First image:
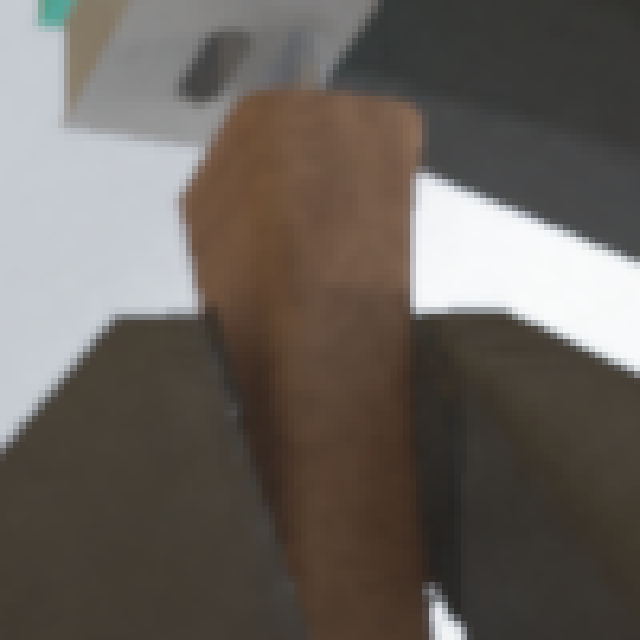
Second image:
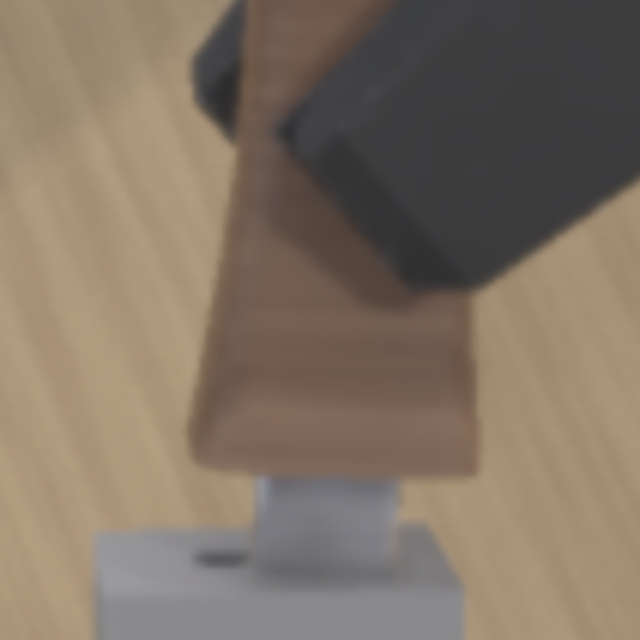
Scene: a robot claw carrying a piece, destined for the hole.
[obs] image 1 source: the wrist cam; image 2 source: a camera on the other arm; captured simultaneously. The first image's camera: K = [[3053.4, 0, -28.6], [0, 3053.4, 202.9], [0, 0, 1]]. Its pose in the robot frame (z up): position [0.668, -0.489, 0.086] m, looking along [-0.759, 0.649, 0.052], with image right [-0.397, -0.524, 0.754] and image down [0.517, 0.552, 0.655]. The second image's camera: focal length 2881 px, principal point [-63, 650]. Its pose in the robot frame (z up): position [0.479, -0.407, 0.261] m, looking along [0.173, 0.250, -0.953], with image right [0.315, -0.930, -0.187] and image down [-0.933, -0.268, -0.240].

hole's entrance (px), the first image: [213, 67]
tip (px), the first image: [289, 62]
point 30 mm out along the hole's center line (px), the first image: [212, 534]
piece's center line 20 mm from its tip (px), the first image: [310, 361]
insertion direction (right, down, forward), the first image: [0.04, -0.88, 0.47]
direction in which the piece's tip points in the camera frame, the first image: [-0.01, -0.86, 0.51]
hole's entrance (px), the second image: [271, 558]
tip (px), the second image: [321, 570]
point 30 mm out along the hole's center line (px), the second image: [275, 25]
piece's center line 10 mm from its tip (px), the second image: [334, 396]
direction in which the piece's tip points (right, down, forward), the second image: [-0.03, 0.94, 0.34]
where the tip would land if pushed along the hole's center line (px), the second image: [321, 576]
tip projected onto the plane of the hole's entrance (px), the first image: [289, 57]

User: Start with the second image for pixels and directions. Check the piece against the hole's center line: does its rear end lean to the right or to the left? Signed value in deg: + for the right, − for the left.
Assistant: 3

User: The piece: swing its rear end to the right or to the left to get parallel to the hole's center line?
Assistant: left

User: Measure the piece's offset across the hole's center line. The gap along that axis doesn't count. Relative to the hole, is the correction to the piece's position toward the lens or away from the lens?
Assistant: Away from the lens

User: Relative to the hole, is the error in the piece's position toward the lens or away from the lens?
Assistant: Toward the lens

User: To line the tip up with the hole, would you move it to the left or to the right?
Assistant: left

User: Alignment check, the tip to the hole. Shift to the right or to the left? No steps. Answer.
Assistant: left

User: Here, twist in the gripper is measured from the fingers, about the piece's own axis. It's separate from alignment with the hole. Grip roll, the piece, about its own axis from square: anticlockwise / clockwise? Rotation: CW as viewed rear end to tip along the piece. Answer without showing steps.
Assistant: clockwise

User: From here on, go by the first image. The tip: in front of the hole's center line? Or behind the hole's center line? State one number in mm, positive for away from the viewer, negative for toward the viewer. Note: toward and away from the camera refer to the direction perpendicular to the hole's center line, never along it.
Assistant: -1

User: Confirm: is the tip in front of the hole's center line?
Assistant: yes

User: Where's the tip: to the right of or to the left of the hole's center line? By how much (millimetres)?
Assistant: 5 mm right
